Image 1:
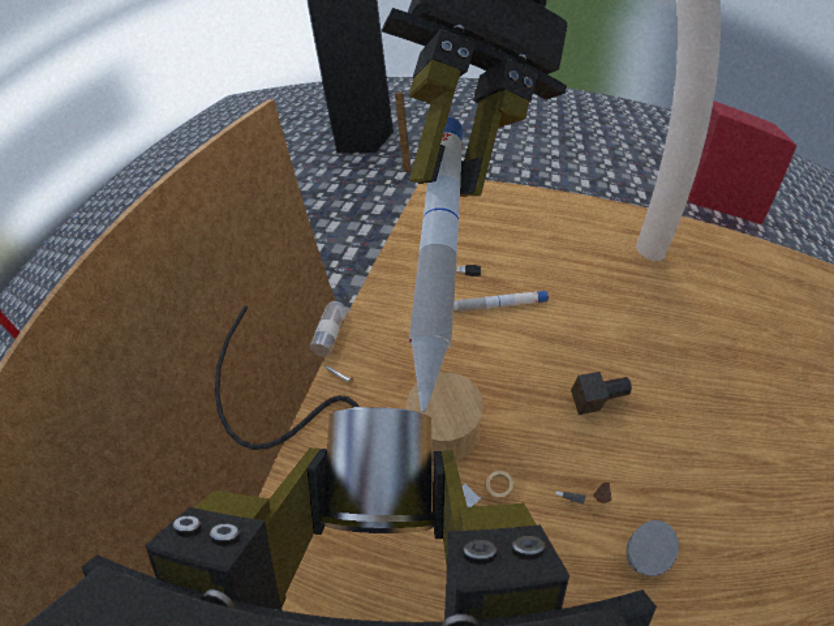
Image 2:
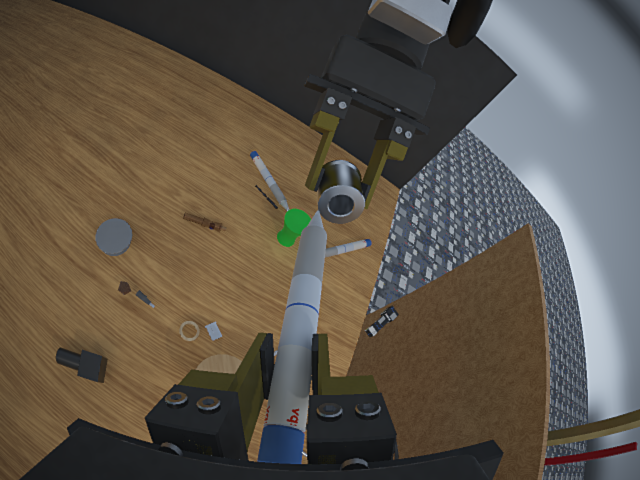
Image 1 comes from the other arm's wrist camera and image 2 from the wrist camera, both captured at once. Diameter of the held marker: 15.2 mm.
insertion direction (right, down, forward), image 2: [-0.01, -0.68, 0.73]
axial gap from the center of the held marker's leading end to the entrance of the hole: 3.7 mm
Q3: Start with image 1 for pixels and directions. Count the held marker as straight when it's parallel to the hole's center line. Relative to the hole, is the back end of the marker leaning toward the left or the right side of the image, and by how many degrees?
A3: Toward the right side, 6 degrees
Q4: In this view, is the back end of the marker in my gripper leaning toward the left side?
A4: No
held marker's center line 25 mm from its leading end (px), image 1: (430, 341)
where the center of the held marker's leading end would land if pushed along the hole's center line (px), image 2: (318, 208)
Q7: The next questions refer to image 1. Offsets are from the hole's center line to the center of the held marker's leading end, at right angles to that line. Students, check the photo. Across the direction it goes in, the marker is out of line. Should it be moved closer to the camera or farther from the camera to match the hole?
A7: Closer
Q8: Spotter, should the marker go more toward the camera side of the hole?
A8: Yes
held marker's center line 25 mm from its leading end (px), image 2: (314, 235)
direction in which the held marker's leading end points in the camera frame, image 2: [0.09, -0.65, 0.76]
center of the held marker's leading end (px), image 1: (423, 411)
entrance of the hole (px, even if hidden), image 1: (380, 417)
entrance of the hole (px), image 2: (341, 205)
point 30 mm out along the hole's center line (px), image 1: (383, 329)
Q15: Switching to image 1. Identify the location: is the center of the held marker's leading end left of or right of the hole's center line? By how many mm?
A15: 13.8 mm right
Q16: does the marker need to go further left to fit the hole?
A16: yes
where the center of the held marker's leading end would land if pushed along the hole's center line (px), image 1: (423, 422)
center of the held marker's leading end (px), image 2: (318, 211)
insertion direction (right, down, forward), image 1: [0.00, 0.90, -0.44]
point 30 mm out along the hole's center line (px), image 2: (344, 236)
